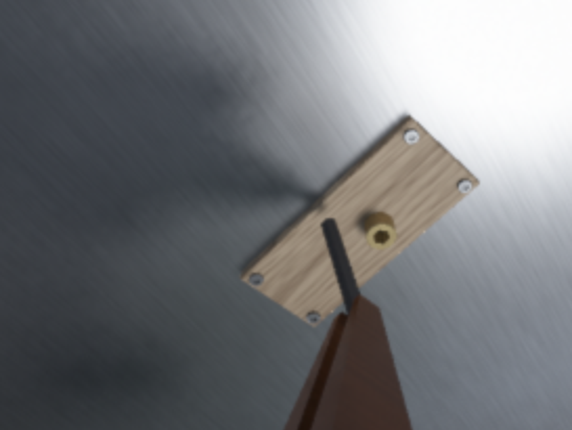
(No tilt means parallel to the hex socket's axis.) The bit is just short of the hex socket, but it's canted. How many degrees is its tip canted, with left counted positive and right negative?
+10°

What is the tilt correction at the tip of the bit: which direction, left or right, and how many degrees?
Right, 10°

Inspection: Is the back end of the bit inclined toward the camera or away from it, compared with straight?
The back end is inclined 5° away from the camera.

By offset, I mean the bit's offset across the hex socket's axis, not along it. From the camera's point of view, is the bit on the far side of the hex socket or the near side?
The near side

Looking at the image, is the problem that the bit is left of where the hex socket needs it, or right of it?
It's left of it.

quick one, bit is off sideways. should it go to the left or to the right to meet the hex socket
to the right
